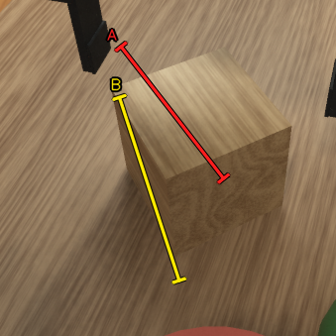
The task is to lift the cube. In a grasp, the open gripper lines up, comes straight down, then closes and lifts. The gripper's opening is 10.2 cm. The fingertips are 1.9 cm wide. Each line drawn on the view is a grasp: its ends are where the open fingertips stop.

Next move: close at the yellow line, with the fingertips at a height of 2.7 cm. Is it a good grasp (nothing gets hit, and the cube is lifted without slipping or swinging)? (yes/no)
yes
